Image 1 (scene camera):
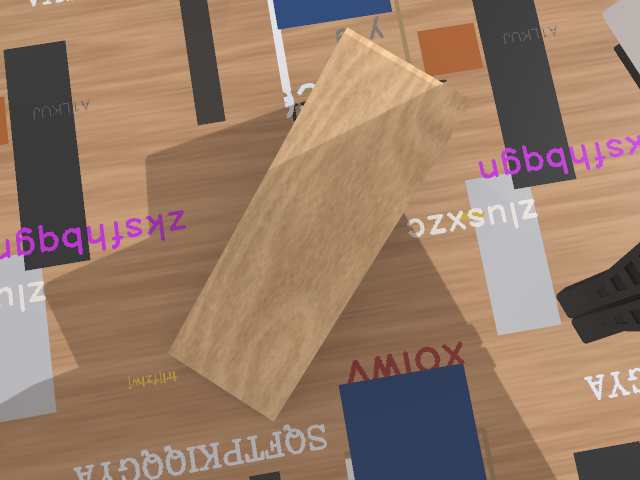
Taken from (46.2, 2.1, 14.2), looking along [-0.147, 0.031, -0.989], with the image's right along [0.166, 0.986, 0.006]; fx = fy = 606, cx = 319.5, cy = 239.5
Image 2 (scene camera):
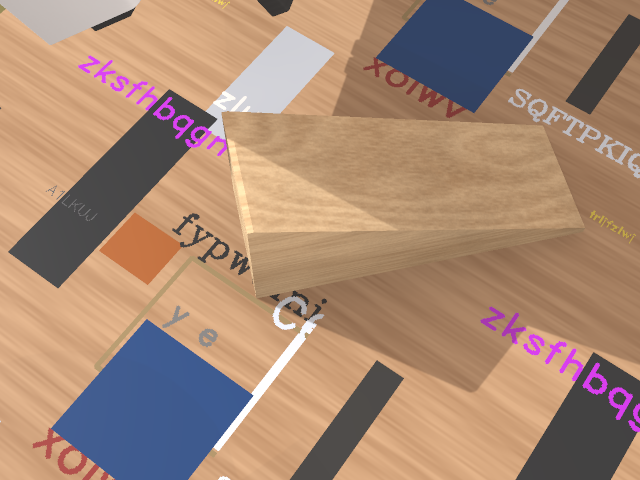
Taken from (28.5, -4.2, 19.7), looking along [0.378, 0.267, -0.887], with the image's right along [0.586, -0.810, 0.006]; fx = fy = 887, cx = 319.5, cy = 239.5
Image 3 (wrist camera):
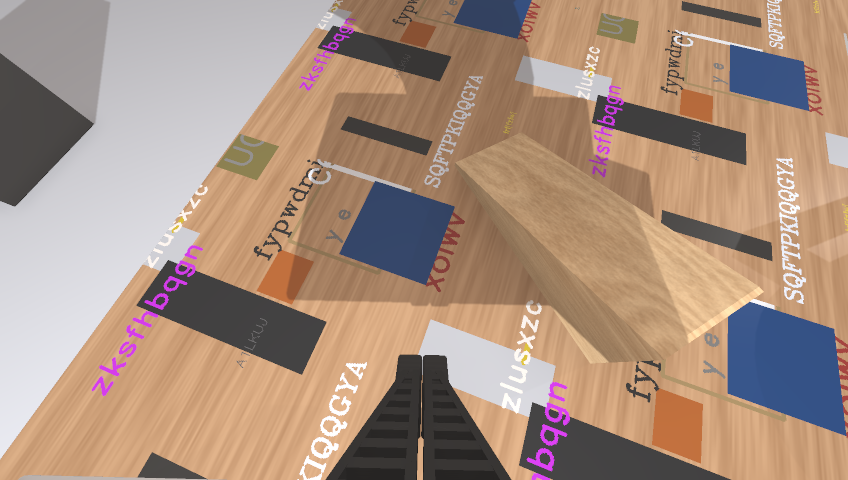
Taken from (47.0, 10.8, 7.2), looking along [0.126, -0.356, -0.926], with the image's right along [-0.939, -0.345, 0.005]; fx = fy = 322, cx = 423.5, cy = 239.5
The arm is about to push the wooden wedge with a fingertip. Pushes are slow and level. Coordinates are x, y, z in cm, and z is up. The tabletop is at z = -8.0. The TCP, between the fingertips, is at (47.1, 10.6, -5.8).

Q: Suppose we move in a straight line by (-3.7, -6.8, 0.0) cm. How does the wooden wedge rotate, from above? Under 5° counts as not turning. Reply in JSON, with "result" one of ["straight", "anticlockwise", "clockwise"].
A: {"result": "clockwise"}

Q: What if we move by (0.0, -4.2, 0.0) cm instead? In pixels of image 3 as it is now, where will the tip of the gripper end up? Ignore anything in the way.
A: (456, 265)

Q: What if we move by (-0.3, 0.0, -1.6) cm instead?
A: (429, 368)

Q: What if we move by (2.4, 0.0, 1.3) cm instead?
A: (356, 338)
